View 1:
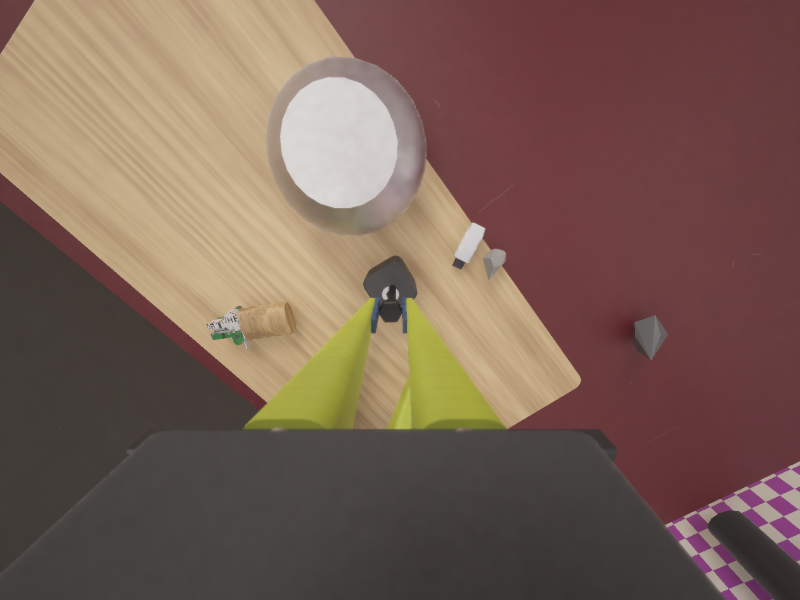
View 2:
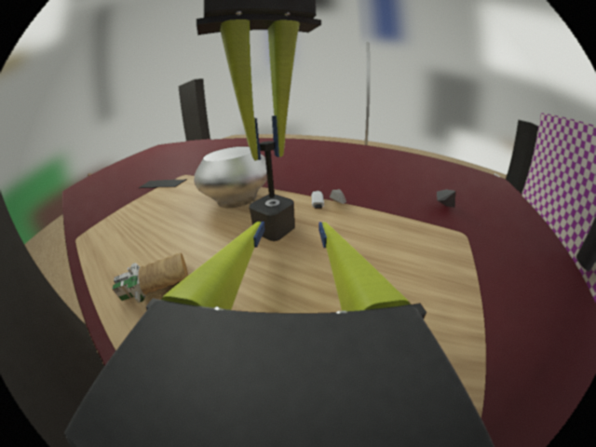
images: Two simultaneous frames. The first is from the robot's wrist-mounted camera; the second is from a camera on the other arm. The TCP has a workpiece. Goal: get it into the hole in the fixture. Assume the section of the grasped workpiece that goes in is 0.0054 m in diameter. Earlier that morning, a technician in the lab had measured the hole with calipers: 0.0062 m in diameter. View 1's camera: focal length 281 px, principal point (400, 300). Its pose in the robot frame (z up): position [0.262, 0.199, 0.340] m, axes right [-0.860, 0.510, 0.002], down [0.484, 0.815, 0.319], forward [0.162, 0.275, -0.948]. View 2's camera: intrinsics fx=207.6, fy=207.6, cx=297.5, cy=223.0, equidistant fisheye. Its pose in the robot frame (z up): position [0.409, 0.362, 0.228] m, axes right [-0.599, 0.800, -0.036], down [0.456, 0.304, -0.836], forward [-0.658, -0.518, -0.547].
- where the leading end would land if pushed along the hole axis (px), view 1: (392, 287)
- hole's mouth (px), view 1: (390, 294)
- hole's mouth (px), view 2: (272, 202)
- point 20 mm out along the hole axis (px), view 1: (389, 303)
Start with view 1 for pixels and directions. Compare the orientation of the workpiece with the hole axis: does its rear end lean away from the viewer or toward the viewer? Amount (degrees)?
0.0 degrees
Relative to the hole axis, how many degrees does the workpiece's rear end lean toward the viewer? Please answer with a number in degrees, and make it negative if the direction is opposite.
0.0
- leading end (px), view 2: (272, 197)
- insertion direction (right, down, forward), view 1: [0.00, -0.32, 0.95]
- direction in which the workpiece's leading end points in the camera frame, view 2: [0.03, 0.84, 0.55]
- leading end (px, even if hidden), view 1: (392, 287)
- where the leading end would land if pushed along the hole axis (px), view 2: (272, 199)
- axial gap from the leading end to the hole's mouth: 1.8 mm
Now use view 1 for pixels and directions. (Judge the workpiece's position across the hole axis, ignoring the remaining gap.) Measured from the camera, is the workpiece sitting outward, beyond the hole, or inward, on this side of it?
Inward
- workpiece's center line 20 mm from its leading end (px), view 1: (391, 296)
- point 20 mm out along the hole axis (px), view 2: (270, 181)
